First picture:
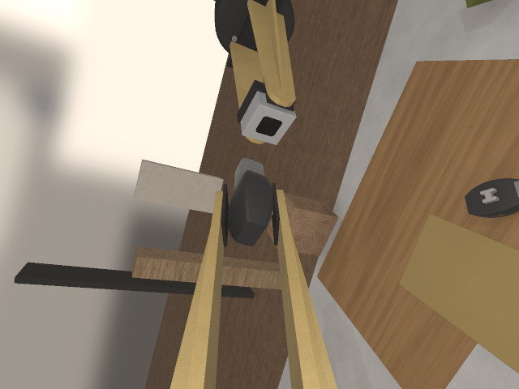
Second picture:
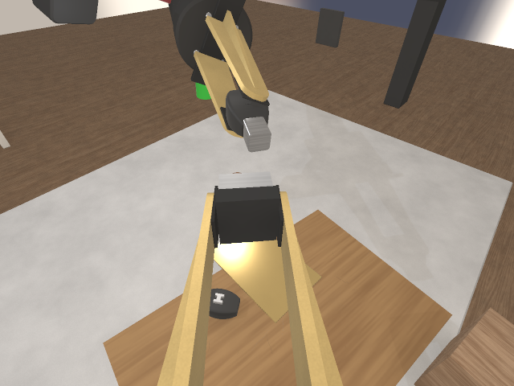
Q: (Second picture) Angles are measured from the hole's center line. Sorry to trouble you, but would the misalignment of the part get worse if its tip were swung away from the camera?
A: Yes
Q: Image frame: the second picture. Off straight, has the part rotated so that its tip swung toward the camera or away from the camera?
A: Away from the camera
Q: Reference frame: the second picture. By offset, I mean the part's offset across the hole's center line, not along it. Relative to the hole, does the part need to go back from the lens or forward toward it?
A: Back from the lens, 10.9 mm.
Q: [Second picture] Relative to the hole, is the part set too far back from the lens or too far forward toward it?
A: Too far forward toward the lens, 10.9 mm.
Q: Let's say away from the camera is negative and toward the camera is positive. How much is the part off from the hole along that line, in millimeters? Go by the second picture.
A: +10.9 mm
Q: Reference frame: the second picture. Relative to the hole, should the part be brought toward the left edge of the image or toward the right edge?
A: It should be brought toward the left edge.
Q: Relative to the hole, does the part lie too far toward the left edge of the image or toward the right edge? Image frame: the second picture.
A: It lies too far toward the right edge.
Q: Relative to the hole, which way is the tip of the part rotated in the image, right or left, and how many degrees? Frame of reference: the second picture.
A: Right, 8 degrees
